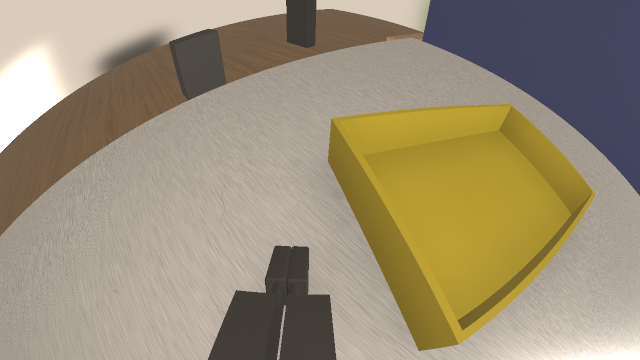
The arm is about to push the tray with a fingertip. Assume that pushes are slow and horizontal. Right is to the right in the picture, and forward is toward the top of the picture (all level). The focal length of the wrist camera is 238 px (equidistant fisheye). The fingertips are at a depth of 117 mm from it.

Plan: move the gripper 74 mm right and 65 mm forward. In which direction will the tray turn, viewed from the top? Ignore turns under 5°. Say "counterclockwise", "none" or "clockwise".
clockwise
